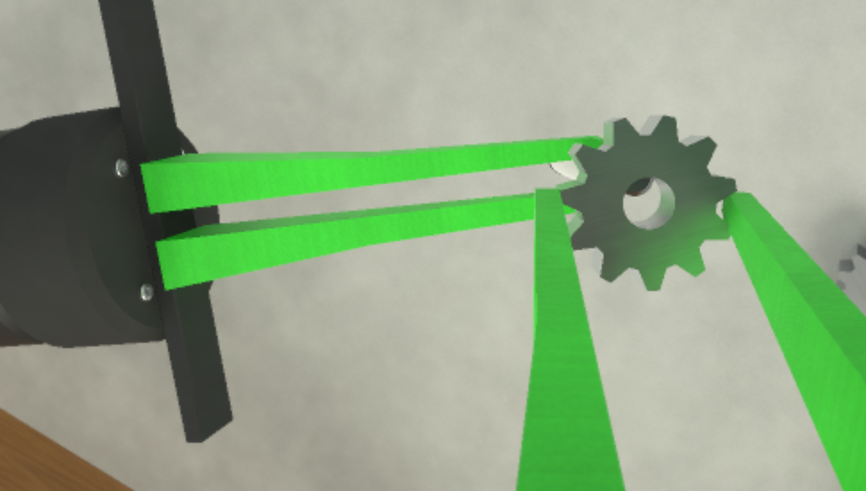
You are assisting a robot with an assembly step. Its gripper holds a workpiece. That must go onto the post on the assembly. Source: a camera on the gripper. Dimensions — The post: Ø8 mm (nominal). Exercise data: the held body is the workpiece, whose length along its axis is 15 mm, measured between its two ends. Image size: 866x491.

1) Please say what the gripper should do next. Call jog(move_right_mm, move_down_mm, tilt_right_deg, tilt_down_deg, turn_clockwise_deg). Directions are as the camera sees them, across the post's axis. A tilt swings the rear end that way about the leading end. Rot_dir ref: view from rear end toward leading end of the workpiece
jog(-0.1, -4.1, 2, 0, 0)
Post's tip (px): [635, 177]
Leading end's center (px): [636, 197]
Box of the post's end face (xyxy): [621, 163, 650, 192]
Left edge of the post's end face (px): [621, 177]
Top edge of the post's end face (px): [635, 163]
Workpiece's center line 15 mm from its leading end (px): [649, 203]
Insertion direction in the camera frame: [-0.04, -0.08, 1.00]
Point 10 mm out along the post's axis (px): [645, 180]
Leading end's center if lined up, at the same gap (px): [636, 177]
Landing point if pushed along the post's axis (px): [635, 197]
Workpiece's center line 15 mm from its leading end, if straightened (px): [651, 203]
